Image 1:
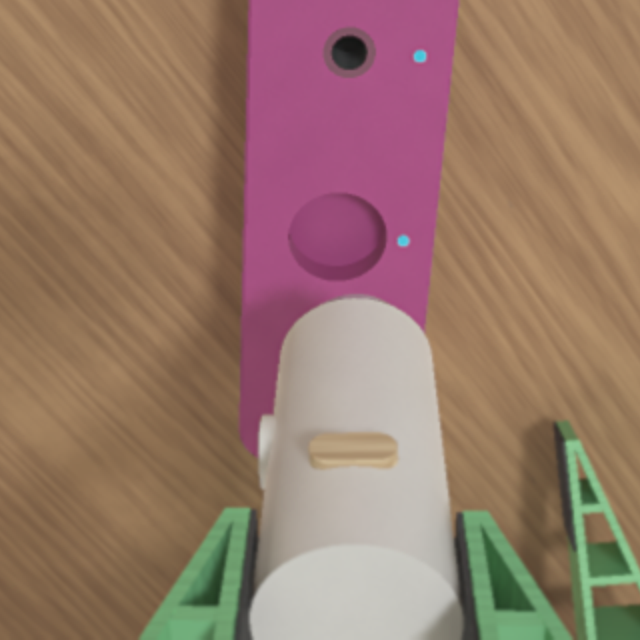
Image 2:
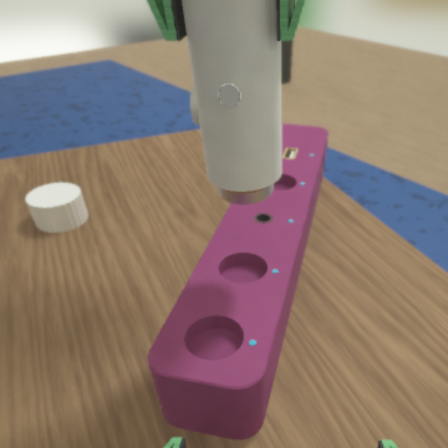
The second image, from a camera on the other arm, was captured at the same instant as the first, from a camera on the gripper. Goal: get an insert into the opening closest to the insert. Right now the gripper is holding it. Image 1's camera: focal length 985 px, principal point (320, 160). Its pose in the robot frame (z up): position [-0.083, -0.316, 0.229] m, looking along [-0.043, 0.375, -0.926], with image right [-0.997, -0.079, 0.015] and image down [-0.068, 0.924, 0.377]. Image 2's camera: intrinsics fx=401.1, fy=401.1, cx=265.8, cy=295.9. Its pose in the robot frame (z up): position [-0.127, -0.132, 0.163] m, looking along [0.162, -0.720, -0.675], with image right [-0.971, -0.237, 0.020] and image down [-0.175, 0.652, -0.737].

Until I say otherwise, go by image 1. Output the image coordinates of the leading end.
(355, 339)
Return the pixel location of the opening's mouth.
(337, 237)
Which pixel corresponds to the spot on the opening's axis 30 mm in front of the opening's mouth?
(344, 330)
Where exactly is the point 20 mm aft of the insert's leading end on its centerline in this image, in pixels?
(356, 429)
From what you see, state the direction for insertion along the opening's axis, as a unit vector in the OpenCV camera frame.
[-0.01, -0.38, 0.93]
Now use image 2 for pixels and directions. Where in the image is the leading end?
(245, 190)
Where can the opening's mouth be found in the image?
(243, 267)
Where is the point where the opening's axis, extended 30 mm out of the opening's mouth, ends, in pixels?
(241, 188)
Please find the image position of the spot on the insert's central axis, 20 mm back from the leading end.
(240, 122)
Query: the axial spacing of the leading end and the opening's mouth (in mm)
30.3
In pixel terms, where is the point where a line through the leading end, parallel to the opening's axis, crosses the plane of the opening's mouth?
(247, 270)
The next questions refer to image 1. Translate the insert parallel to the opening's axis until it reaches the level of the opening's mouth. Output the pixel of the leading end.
(347, 245)
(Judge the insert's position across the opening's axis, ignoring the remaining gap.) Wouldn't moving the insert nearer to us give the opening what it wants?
Yes
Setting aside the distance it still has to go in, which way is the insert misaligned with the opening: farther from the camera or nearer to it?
Farther
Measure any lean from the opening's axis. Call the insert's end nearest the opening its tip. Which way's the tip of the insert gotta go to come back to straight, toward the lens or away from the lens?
Away
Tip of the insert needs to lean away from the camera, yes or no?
Yes
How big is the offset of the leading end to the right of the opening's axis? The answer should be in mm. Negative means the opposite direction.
1.6
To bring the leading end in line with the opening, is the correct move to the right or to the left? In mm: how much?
1.6 mm left
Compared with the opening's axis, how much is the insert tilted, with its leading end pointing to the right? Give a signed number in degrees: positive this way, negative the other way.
3
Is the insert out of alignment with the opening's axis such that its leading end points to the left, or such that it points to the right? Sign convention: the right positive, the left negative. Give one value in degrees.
3
